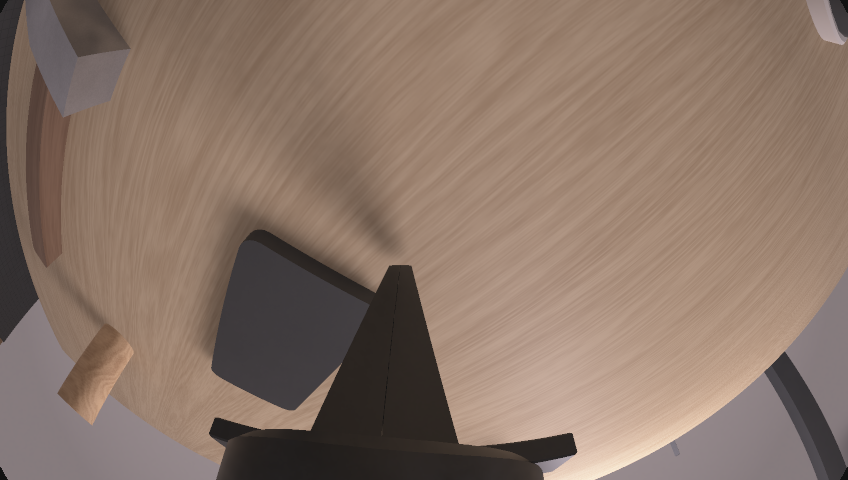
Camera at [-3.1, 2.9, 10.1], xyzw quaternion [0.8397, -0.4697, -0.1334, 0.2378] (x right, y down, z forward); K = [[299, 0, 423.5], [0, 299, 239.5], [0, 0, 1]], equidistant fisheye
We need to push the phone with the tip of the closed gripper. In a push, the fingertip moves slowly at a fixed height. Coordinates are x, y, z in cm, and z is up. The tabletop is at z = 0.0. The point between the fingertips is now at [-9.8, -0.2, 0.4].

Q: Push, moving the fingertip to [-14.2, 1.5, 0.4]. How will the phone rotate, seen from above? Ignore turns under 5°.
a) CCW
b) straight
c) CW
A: b

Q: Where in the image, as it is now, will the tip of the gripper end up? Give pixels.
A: [327, 314]

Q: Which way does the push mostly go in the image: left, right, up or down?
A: left
